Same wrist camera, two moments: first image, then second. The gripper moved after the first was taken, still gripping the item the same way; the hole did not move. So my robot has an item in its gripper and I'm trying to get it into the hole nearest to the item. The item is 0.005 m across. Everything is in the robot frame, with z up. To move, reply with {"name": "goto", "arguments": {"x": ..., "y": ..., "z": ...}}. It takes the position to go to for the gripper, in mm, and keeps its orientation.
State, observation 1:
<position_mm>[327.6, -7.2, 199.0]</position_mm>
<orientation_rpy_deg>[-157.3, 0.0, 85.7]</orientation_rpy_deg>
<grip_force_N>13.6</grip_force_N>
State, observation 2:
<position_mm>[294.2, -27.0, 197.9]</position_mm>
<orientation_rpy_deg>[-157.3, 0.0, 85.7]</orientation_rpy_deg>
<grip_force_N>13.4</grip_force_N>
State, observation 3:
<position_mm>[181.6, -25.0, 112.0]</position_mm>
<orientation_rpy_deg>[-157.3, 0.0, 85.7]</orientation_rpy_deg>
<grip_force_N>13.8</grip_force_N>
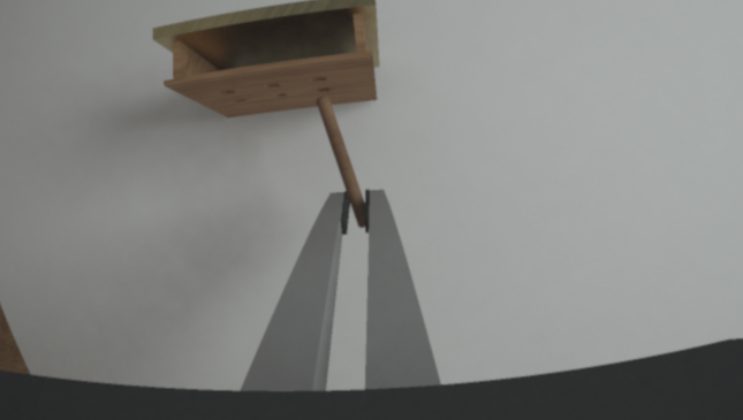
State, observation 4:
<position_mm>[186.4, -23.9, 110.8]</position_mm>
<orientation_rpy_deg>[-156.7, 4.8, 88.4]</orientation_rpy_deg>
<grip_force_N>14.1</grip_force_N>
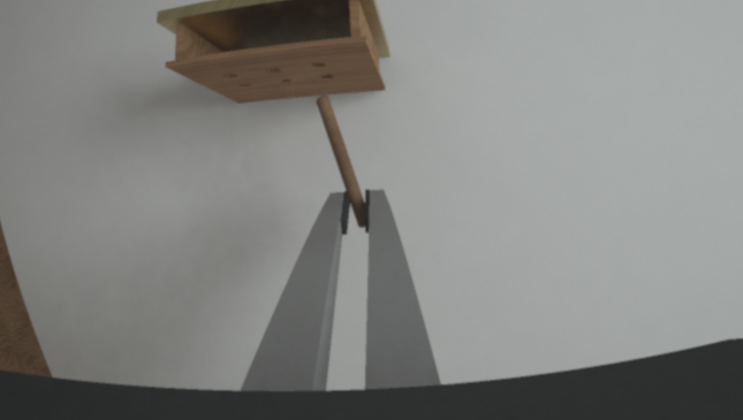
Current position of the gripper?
[186.4, -23.9, 110.8]

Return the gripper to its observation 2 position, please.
{"name": "goto", "arguments": {"x": 294.2, "y": -27.0, "z": 197.9}}

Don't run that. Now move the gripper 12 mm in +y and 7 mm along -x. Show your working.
Now at [186.4, -23.9, 110.8]
Move by [-7.0, 12.0, 0.0]
x: 186.4 - 7.0 = 179.4
y: -23.9 + 12.0 = -11.9
z: 110.8 + 0.0 = 110.8
Final answer: {"name": "goto", "arguments": {"x": 179.4, "y": -11.9, "z": 110.8}}
